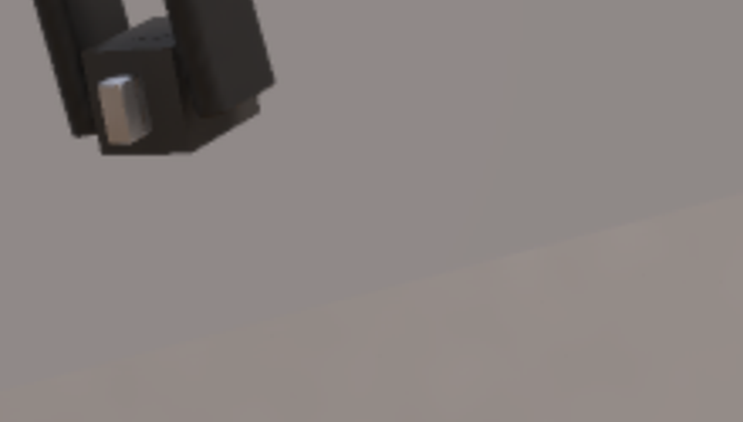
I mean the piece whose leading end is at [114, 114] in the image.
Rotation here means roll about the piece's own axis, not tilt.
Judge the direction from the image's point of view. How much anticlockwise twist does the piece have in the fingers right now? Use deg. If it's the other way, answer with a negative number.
-6
